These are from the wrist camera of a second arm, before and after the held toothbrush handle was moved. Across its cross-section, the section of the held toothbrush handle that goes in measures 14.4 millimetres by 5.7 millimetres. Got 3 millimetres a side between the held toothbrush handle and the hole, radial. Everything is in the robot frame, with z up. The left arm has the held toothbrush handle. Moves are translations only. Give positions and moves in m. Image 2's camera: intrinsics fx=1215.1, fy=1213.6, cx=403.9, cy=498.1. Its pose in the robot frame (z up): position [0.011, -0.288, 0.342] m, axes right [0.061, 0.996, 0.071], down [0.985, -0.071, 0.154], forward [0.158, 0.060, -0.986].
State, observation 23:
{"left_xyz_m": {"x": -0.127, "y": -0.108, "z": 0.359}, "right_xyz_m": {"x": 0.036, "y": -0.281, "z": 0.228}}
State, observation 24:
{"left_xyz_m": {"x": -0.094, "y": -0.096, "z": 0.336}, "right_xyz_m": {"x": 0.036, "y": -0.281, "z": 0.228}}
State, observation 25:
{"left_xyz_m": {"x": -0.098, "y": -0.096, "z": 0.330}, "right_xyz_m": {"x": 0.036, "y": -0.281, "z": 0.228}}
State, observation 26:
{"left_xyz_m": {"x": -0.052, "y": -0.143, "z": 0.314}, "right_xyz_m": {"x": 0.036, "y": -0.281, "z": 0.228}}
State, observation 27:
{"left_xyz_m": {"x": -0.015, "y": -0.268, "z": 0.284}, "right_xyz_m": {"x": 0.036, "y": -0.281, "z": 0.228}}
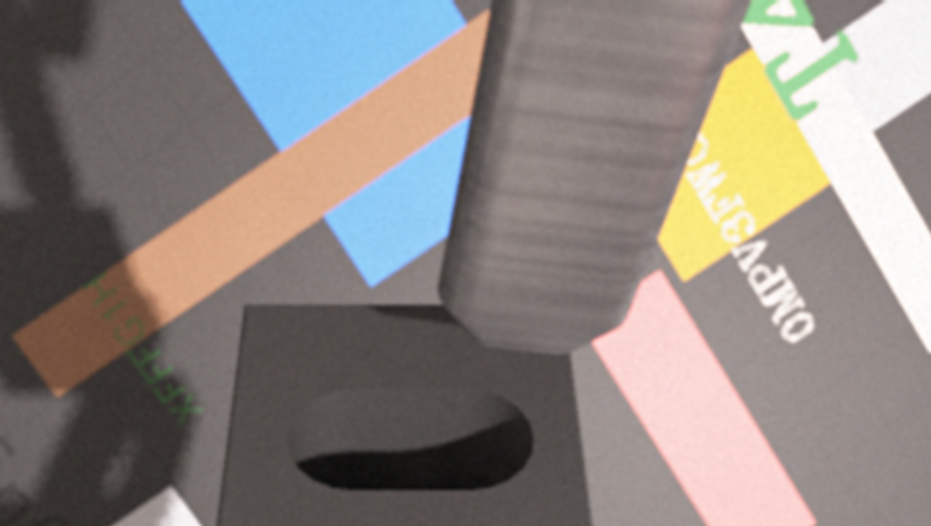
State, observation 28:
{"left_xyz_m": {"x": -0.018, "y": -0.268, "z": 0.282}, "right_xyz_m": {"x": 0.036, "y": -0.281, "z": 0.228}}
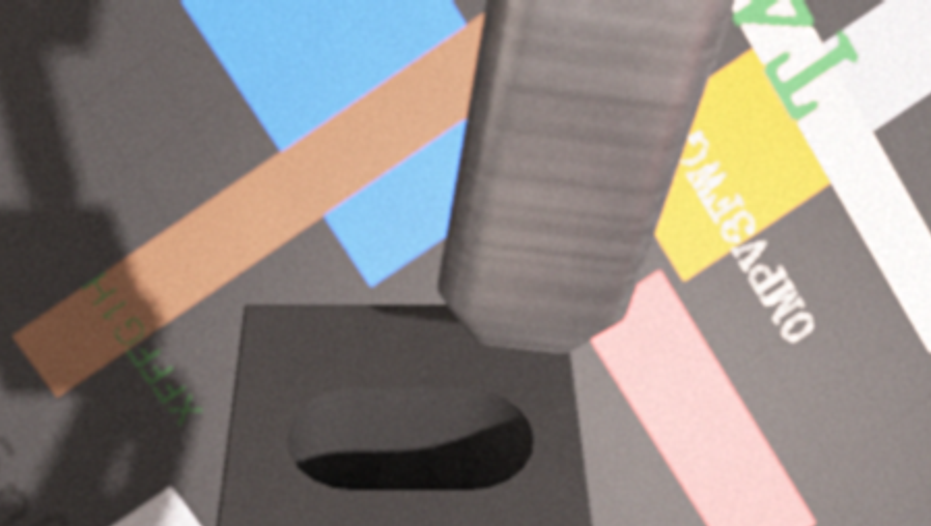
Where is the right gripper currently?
{"x": 0.036, "y": -0.281, "z": 0.228}
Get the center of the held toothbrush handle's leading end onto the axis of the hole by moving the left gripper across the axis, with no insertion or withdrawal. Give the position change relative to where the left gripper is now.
{"x": 0.000, "y": -0.009, "z": 0.000}
